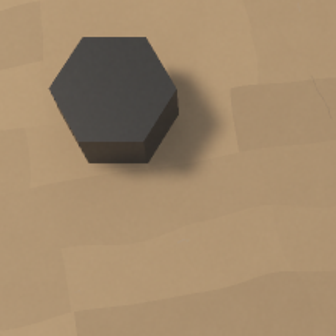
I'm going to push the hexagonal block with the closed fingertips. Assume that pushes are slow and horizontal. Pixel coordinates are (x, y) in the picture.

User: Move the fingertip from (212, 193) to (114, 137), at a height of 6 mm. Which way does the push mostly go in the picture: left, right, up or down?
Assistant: left

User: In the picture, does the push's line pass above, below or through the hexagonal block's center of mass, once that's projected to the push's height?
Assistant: Below it

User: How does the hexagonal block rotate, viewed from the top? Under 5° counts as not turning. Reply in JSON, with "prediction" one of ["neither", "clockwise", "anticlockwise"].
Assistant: {"prediction": "clockwise"}
